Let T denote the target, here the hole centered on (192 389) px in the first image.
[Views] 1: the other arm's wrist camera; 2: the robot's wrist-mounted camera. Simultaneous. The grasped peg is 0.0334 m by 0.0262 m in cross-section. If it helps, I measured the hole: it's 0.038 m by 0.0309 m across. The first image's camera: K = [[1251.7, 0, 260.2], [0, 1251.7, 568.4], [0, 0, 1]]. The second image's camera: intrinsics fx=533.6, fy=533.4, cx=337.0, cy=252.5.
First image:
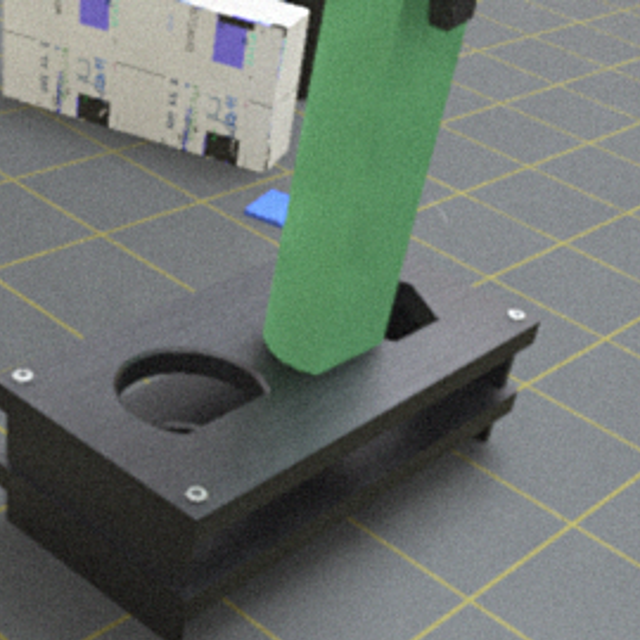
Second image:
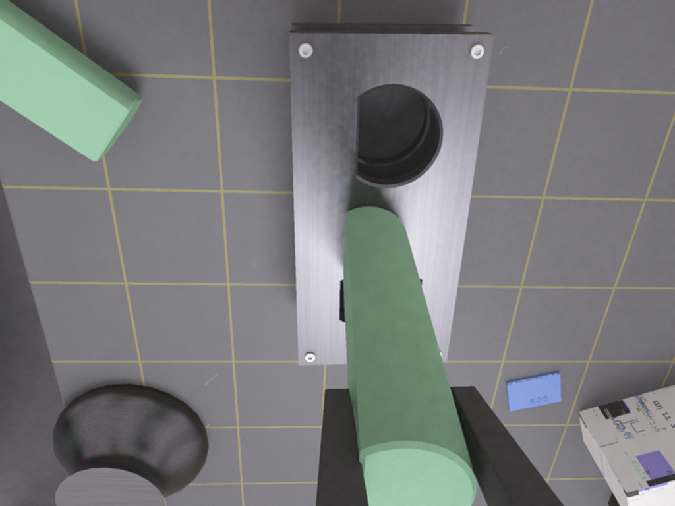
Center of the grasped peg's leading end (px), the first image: [323, 344]
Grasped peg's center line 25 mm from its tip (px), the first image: [342, 262]
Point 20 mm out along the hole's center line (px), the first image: [201, 319]
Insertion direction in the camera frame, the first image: [-0.14, 0.74, 0.65]
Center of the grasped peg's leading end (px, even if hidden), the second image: [367, 242]
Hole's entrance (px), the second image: [390, 138]
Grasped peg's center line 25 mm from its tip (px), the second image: [371, 273]
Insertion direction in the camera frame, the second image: [-0.05, -0.49, 0.87]
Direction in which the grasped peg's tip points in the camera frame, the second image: [-0.01, -0.48, 0.88]
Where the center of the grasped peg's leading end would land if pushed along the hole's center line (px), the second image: [367, 241]
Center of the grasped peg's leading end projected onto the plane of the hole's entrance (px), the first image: [322, 346]

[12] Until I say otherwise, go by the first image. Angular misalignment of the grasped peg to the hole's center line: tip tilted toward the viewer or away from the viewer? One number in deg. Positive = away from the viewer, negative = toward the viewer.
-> 1

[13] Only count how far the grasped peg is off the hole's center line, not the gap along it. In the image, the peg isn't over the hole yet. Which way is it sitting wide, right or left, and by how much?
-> Right, 32 mm

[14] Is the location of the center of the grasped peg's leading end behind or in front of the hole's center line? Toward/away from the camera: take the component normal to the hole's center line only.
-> Behind

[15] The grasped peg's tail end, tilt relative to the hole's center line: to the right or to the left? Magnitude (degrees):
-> 2° right

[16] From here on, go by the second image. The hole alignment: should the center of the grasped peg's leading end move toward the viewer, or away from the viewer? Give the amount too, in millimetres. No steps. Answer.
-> 39 mm toward

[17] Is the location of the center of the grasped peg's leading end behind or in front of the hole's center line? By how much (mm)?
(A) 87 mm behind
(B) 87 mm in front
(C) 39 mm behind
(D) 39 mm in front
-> C
